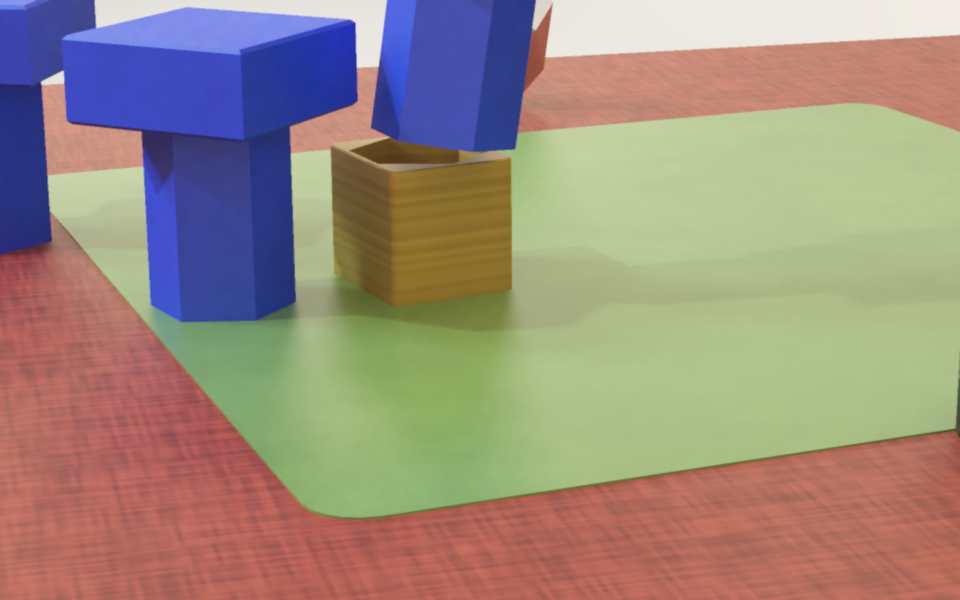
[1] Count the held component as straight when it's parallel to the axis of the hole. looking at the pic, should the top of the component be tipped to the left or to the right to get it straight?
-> left

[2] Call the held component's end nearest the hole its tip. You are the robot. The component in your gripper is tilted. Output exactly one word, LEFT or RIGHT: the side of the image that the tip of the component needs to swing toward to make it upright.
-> RIGHT

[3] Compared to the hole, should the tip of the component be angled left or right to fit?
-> Right.

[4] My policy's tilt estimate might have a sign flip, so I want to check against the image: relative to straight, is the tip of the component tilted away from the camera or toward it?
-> The tip is tilted toward the camera.

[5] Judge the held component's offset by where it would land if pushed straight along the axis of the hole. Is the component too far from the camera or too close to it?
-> Too close to the camera, by 16.7 mm.

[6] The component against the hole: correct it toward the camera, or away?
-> away

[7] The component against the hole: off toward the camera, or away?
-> toward the camera

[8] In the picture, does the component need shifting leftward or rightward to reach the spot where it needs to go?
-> It needs shifting leftward.

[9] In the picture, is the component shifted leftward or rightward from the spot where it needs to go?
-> It's shifted rightward.
